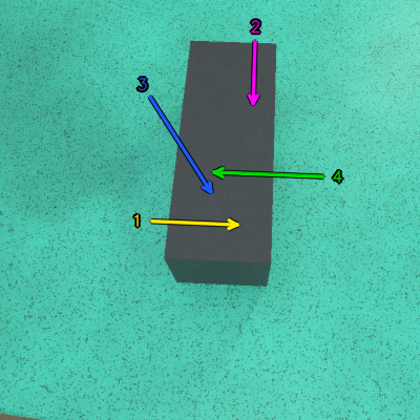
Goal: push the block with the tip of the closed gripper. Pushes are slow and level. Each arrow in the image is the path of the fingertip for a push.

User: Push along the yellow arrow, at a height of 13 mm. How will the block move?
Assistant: It slides, and turns counterclockwise by about 30° (seen from above).

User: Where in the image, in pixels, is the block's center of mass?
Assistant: (227, 160)

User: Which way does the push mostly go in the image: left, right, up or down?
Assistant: right

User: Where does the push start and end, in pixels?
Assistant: From (151, 221) to (237, 224)
